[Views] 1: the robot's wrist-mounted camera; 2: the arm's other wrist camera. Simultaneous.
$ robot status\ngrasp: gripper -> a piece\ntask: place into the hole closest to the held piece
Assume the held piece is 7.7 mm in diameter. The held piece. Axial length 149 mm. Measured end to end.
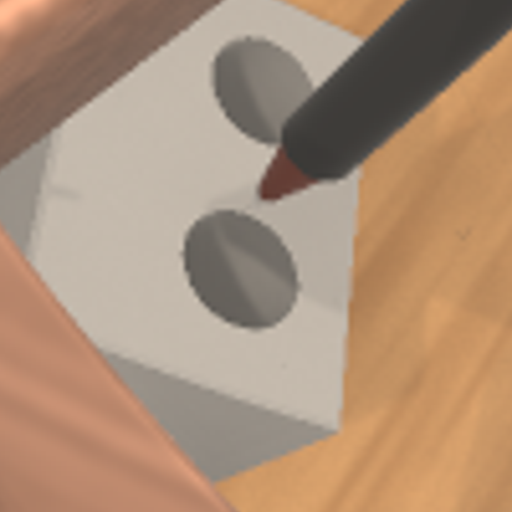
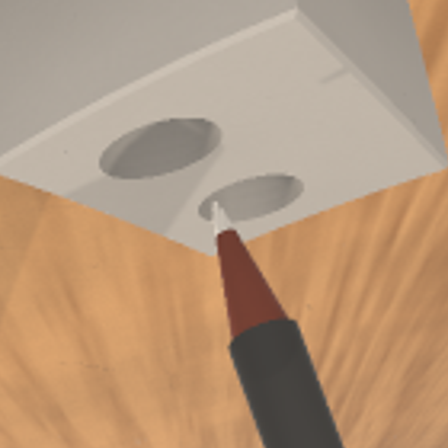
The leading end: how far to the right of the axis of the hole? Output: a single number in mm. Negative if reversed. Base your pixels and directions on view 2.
4.4

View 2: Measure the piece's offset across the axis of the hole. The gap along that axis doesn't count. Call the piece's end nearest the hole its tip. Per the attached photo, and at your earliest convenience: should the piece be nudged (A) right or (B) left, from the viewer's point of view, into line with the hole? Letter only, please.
B

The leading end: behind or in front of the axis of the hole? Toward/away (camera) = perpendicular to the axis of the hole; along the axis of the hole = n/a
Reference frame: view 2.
behind

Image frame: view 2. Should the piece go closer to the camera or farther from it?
Closer

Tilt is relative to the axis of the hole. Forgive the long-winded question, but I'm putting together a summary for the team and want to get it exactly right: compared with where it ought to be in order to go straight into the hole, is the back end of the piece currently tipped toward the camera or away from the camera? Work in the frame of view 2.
Toward

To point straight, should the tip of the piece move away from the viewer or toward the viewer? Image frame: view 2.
toward

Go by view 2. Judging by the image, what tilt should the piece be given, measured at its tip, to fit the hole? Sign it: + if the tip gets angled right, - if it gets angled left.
6°
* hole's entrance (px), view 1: (241, 269)
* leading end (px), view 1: (252, 206)
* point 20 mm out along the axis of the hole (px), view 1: (335, 212)
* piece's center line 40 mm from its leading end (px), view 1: (414, 55)
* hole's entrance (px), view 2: (160, 149)
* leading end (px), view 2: (214, 203)
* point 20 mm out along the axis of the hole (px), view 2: (192, 300)
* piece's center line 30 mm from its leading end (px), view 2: (296, 428)
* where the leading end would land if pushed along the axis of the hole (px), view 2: (202, 146)
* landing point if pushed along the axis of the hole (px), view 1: (218, 228)
